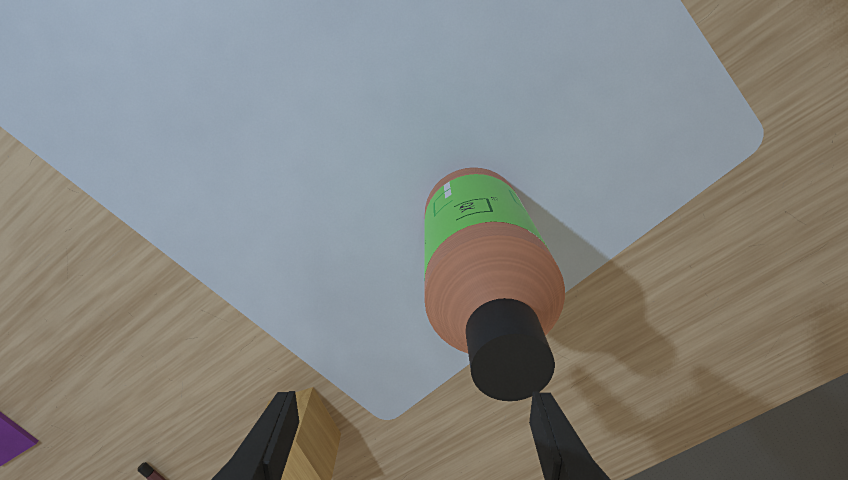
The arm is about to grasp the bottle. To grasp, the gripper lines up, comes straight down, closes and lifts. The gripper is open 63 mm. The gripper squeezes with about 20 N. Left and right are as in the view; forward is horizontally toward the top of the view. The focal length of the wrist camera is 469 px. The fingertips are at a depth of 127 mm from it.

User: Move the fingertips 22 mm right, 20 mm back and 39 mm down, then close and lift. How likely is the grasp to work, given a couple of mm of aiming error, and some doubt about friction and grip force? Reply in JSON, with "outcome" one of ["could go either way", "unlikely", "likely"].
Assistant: {"outcome": "could go either way"}

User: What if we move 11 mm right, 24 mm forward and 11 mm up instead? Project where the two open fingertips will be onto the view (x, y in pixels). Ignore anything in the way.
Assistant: (320, 359) and (595, 359)

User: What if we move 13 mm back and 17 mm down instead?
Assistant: (315, 399) and (515, 399)

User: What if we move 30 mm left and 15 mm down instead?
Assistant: (210, 370) and (421, 371)

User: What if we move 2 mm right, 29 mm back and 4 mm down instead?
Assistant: (316, 470) and (525, 470)

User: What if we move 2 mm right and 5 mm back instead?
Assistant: (305, 419) and (535, 420)

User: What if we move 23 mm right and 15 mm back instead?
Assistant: (385, 447) and (608, 447)
